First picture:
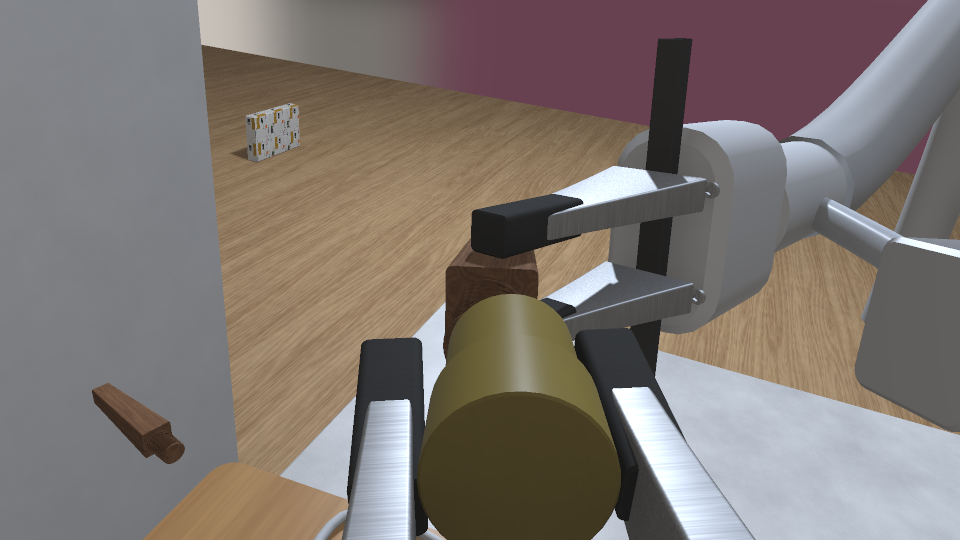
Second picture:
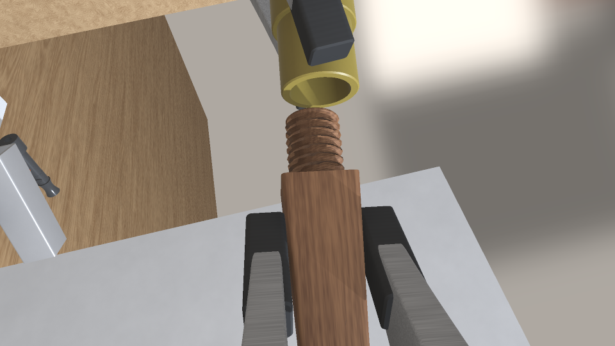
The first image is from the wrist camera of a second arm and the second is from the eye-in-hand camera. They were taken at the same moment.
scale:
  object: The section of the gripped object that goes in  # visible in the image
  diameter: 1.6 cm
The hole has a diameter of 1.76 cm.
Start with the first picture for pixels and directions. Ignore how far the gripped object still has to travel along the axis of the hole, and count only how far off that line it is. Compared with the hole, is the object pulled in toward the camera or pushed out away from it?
Pushed out

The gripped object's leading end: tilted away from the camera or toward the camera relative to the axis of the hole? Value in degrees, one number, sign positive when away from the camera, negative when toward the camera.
-1
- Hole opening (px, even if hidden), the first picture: [510, 351]
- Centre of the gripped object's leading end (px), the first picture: [482, 348]
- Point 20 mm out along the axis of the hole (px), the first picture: [507, 310]
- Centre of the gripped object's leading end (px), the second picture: [311, 119]
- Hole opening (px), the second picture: [320, 92]
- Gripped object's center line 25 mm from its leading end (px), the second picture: [319, 202]
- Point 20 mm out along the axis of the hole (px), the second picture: [326, 159]
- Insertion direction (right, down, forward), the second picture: [-0.08, -0.96, 0.28]
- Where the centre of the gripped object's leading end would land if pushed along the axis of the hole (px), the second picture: [310, 100]
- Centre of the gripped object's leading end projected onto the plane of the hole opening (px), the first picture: [482, 363]

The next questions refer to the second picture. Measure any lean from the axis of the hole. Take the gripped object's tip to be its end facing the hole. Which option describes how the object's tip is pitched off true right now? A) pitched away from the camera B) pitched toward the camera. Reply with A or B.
A
